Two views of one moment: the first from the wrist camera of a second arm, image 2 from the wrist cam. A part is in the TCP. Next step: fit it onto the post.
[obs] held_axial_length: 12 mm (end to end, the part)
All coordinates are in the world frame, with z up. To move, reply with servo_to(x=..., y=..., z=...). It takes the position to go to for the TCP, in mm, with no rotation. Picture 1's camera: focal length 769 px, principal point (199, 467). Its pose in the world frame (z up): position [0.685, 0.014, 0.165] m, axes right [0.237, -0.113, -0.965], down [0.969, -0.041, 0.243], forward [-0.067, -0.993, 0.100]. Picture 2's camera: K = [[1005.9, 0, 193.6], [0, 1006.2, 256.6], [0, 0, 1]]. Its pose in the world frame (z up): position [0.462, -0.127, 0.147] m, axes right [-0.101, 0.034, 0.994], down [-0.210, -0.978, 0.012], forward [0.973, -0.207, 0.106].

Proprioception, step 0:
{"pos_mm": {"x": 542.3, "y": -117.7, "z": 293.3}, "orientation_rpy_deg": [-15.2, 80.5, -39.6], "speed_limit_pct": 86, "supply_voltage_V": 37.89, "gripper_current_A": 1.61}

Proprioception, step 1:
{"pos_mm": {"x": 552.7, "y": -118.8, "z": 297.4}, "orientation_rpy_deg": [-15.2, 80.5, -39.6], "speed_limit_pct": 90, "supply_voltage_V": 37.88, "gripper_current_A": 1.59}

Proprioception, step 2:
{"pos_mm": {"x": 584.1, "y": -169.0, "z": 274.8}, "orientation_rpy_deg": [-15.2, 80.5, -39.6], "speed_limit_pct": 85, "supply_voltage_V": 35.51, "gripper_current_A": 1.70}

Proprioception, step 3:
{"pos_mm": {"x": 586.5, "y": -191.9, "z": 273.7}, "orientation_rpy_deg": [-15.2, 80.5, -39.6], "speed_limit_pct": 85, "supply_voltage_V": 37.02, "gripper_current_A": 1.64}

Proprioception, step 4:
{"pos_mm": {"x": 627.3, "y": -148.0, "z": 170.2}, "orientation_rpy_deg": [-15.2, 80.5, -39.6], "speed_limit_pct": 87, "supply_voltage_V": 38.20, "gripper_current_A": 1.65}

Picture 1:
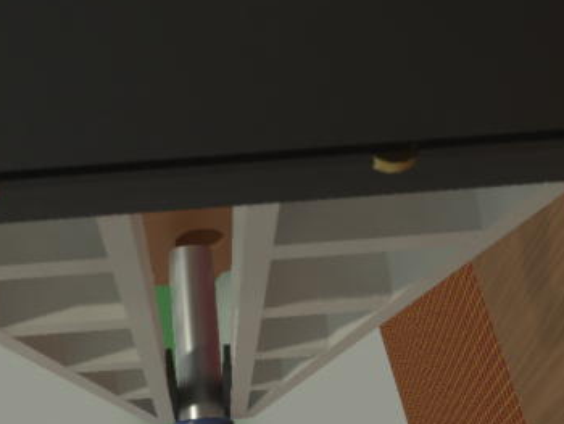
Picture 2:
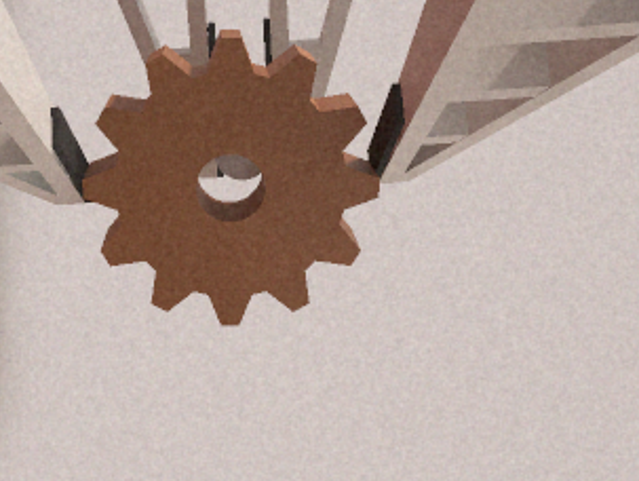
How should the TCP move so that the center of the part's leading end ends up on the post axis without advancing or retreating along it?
servo_to(x=627.0, y=-145.2, z=172.1)
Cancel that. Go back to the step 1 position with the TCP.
servo_to(x=552.7, y=-118.8, z=297.4)
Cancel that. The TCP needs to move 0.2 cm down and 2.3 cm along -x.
servo_to(x=604.3, y=-148.0, z=168.2)
